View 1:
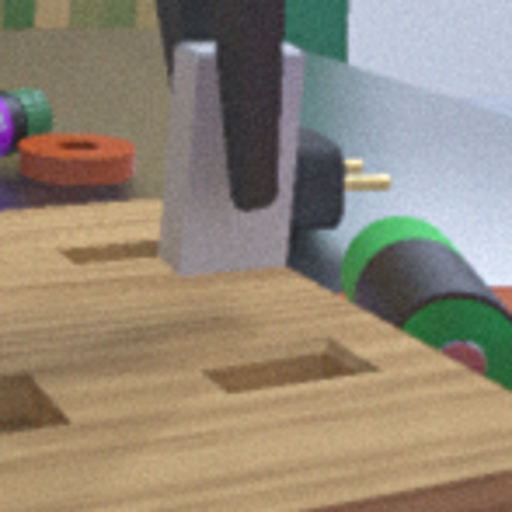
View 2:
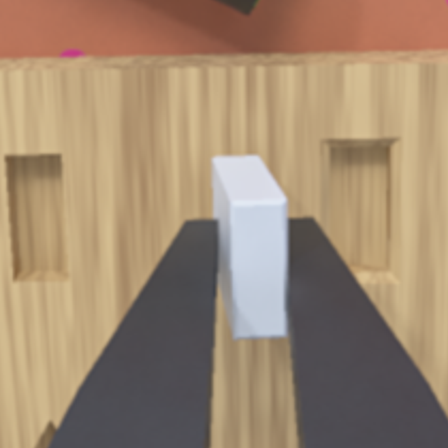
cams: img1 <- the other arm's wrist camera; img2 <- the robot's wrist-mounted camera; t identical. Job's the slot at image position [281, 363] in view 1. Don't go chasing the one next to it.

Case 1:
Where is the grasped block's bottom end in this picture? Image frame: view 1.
(221, 264)
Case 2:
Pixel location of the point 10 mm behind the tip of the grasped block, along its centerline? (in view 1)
(226, 208)
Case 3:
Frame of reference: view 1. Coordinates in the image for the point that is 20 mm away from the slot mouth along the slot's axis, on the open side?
(285, 234)
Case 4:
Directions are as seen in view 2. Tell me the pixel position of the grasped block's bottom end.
(236, 214)
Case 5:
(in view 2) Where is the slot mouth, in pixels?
(360, 212)
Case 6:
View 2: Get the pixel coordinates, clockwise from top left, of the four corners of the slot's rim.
(330, 148), (392, 147), (390, 274), (330, 275)
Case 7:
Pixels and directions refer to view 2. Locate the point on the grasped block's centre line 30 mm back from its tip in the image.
(254, 257)
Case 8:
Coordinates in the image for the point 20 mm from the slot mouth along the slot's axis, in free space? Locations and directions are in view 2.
(372, 239)
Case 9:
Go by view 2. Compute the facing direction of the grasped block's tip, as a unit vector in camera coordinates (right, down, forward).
[-0.11, -0.23, 0.97]
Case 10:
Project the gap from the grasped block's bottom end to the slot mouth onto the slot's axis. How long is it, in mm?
8.3 mm
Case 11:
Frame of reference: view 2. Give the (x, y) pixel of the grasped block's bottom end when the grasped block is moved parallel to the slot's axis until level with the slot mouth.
(236, 203)
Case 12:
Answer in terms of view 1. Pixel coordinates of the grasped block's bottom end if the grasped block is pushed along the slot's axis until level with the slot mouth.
(220, 312)
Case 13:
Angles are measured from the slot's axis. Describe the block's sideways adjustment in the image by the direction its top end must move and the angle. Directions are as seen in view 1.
Left, 3°
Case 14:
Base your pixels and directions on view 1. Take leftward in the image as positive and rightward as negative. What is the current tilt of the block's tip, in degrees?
3°
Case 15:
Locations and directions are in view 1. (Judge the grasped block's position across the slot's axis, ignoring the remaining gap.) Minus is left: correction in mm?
10.0 mm
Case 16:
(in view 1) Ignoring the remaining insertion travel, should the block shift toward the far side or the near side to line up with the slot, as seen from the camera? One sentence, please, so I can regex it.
It should shift toward the near side.
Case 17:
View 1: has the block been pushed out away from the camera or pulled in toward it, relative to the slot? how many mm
pushed out away from the camera, 20.2 mm
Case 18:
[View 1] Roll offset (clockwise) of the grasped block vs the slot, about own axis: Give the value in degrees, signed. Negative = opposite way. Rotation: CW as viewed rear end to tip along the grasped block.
0
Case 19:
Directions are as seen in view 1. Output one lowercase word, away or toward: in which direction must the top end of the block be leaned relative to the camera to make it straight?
away
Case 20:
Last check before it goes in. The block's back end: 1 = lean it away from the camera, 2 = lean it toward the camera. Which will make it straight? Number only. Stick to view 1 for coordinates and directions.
1
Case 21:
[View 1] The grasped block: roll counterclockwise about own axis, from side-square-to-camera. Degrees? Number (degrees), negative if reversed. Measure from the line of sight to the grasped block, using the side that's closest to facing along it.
31
